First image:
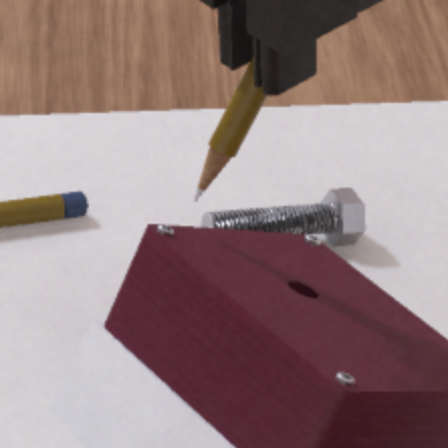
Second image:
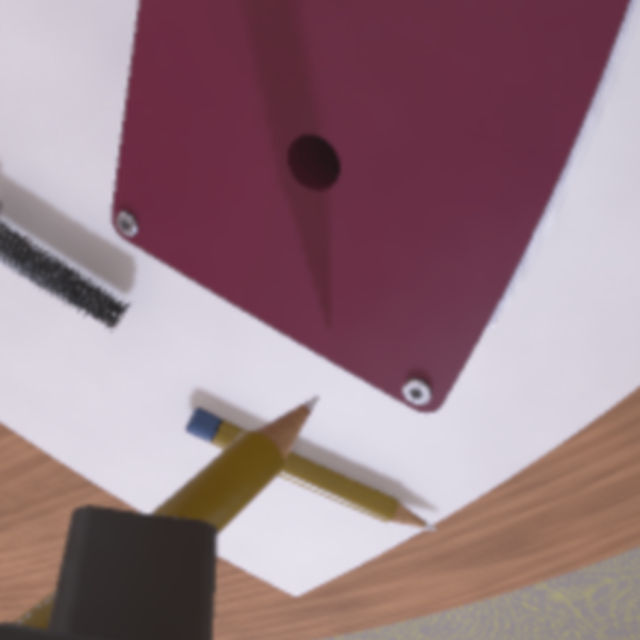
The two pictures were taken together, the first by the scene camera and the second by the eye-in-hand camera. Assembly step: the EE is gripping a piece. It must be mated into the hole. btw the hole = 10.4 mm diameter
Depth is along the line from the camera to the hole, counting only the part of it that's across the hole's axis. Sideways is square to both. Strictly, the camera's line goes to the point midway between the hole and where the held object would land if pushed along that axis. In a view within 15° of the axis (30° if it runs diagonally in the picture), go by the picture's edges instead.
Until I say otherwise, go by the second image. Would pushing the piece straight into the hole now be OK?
No. Tilt the piece's back end 4° right, pivoting on its leading end. Shift the piece 30.3 mm left and 32.0 mm towards the camera. Then push it straight in.
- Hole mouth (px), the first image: (303, 289)
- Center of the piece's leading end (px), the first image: (194, 201)
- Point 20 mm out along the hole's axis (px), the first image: (329, 234)
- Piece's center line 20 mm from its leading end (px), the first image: (223, 147)
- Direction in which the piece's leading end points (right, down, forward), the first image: [-0.42, 0.85, 0.33]
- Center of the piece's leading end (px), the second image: (317, 397)
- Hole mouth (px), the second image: (313, 162)
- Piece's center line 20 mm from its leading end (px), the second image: (257, 456)
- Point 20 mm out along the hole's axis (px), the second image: (252, 207)
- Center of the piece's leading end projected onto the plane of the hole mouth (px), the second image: (335, 374)
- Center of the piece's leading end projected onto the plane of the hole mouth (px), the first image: (185, 222)
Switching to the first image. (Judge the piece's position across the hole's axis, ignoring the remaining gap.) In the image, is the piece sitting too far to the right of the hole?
No
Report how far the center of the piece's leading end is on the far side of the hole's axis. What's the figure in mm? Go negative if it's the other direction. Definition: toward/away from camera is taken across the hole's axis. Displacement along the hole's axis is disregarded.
12.1
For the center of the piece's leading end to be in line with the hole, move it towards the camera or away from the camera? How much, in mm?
12.1 mm towards
